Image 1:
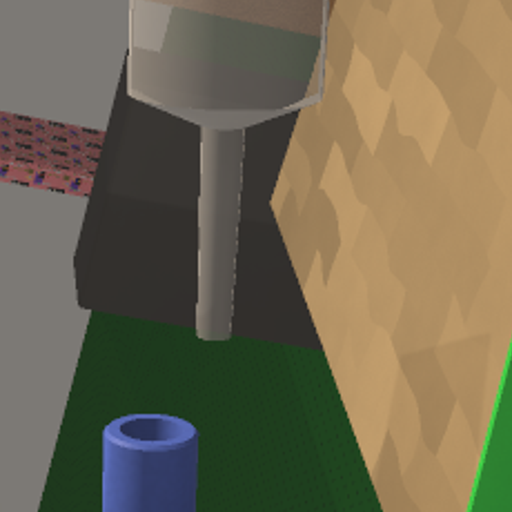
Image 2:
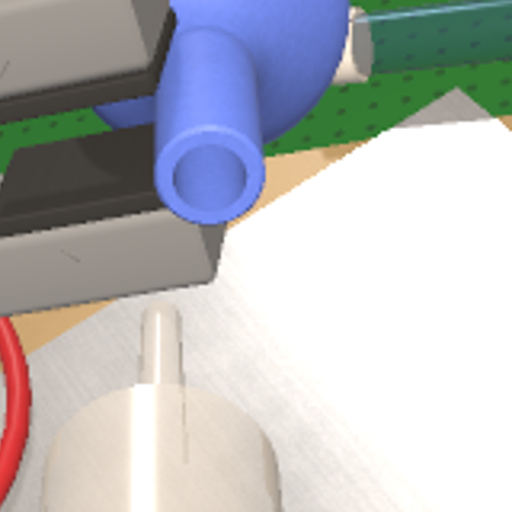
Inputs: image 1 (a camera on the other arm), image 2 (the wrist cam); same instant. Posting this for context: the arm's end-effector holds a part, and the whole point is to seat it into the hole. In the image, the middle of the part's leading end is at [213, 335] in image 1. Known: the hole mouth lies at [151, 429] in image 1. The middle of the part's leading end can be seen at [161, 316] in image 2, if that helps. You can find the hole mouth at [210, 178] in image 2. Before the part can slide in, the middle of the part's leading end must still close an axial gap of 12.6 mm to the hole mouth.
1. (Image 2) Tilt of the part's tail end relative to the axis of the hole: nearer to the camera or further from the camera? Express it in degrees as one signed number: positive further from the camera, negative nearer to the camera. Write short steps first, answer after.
If it were straight, the part would be seen about 32° from end-on
It's seen about 32° from end-on
Its tail end leans 32 - 32 = 0°
=> 0
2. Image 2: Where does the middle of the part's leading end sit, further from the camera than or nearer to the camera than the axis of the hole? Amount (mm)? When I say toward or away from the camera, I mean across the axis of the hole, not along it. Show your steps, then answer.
Image 2: tip at [161, 316], hole at [210, 178]
Image 1: tip at [213, 335], hole at [151, 429]
Let g be the gap along the axis, d the offset away from image 2's camera, and s the offset to the right in image 2
s ≈ -4.7 mm
In image 2 it looks 11.8 mm out along the axis: 0.47 g + 0.88 d + 0.03 s = 11.8
In image 1 it looks 9.6 mm out along the axis: 0.93 g - 0.06 d + 0.36 s = 9.6
Solving: g = 12.6 mm, d = 6.8 mm
=> Further, 6.8 mm
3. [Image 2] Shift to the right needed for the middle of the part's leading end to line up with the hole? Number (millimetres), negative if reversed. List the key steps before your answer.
Tip at [161, 316], hole at [210, 178]
Gap along the axis ≈ 12.6 mm
Pushed straight in, it lands at [161, 245]
Its miss has a component of 50.3 px to the left
Scale that way ≈ 10.79 px/mm
Offset = 50.3 / 10.79 = 4.7 mm
=> 4.7
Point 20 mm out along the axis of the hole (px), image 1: [157, 248]
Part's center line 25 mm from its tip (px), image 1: [225, 85]
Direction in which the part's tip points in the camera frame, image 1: [-0.01, 0.95, 0.33]
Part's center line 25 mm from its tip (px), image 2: [161, 488]
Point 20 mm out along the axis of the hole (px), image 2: [215, 293]
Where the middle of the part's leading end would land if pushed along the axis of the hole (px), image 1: [208, 451]
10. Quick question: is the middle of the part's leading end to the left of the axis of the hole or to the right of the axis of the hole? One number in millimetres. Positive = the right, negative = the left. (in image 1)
6.1
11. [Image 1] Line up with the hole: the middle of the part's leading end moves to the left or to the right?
Left
